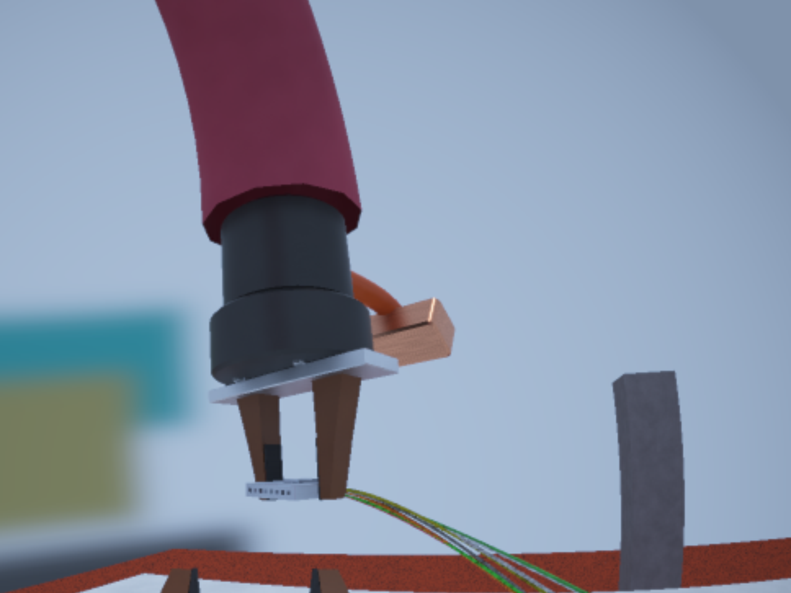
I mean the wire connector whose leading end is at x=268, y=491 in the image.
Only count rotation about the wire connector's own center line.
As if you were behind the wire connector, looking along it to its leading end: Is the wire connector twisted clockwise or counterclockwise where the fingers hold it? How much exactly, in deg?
counterclockwise, 4 deg
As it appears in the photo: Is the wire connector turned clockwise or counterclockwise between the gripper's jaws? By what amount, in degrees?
clockwise, 4 deg
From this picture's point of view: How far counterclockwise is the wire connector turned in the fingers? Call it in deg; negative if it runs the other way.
-4
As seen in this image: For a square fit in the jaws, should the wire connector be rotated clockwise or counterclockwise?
counterclockwise
